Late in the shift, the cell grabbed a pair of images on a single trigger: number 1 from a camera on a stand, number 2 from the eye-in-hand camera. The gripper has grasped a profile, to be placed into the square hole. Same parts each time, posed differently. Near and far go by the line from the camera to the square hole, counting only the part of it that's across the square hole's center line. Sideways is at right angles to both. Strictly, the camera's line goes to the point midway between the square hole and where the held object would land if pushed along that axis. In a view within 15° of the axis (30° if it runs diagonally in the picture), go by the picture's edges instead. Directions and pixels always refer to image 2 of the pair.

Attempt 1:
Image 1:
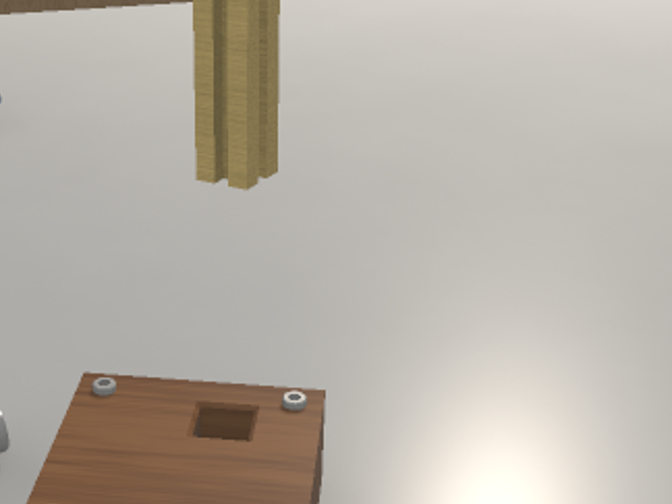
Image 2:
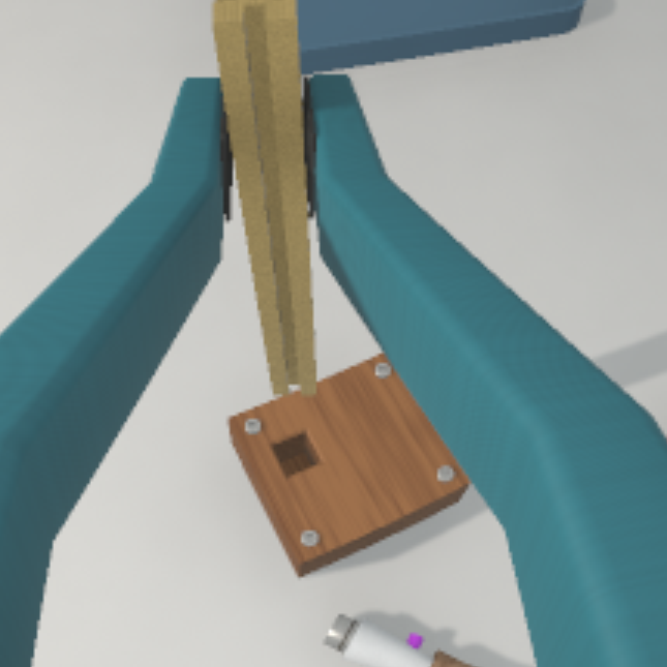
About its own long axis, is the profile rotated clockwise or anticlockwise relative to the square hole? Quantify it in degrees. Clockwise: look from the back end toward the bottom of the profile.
24 degrees clockwise
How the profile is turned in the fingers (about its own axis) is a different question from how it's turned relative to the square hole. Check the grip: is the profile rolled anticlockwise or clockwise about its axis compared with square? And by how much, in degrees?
1 degree clockwise
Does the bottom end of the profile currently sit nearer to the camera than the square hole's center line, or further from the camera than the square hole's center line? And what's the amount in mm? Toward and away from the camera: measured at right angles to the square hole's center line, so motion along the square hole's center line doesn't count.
2.3 mm further
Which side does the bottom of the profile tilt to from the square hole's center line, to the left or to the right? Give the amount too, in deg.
3 degrees right
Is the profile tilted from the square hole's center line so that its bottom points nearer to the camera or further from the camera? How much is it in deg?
2 degrees further
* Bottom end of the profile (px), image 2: (294,376)

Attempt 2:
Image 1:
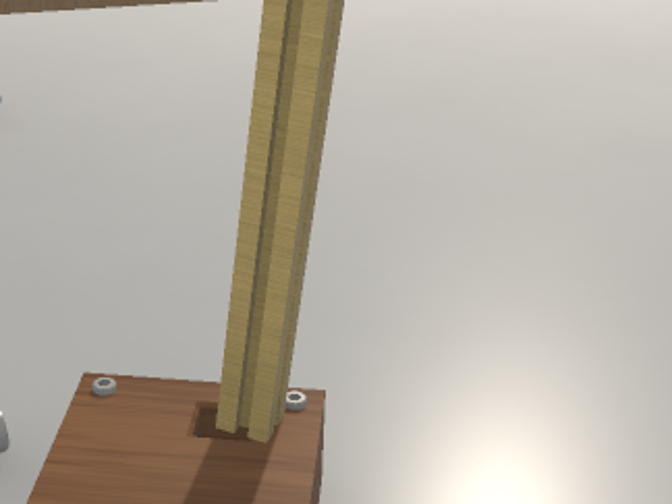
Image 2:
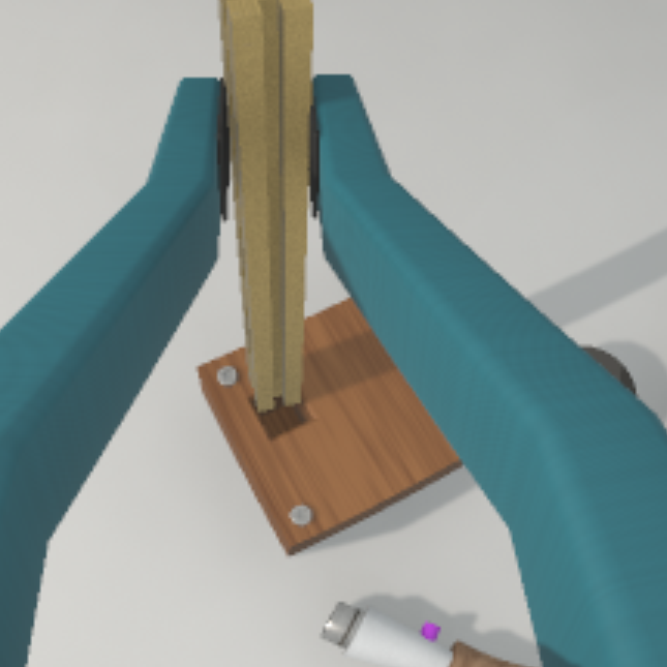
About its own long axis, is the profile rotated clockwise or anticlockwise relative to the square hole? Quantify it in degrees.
13 degrees clockwise
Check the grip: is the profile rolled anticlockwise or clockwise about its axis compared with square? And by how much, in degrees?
12 degrees anticlockwise
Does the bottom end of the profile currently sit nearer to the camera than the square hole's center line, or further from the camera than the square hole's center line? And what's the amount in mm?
4.7 mm further
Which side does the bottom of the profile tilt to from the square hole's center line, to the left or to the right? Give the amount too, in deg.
1 degree right
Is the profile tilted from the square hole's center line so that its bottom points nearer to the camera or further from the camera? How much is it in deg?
6 degrees nearer
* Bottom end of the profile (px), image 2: (274,388)

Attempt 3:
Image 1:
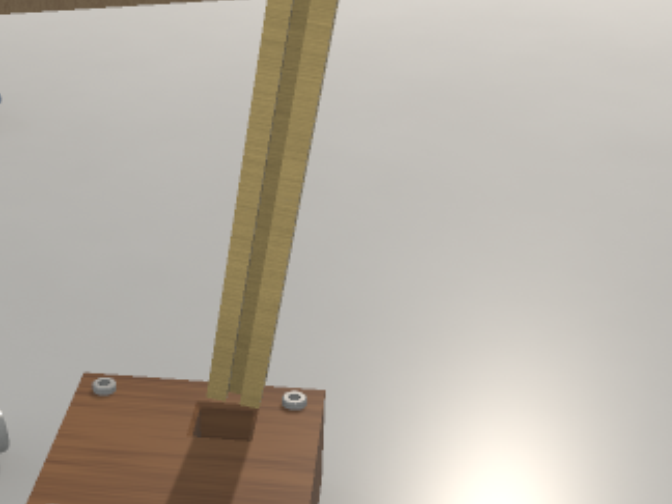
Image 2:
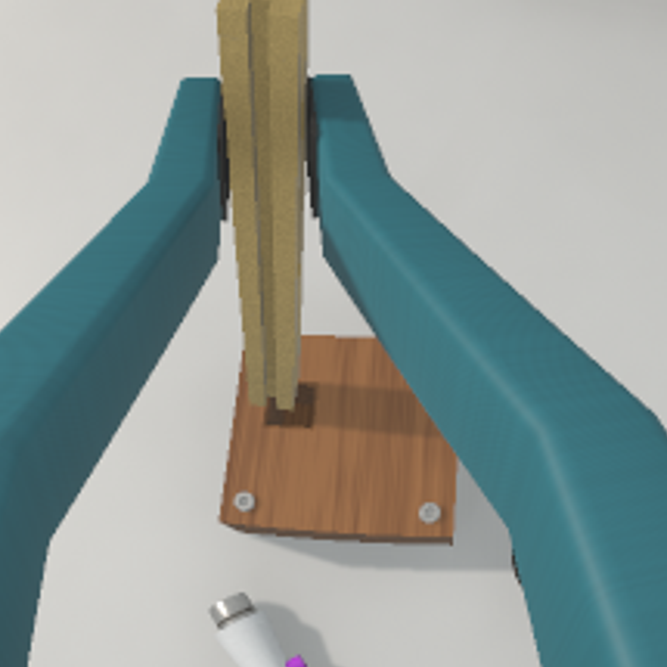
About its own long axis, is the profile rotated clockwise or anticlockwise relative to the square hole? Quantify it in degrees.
2 degrees clockwise
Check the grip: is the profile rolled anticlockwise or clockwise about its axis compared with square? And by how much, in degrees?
11 degrees clockwise
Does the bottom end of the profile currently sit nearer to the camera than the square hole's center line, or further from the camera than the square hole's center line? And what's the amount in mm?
3.6 mm further
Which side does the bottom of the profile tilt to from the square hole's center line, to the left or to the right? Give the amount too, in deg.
12 degrees left
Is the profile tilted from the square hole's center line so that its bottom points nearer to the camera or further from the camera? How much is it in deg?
2 degrees nearer
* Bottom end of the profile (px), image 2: (274,388)
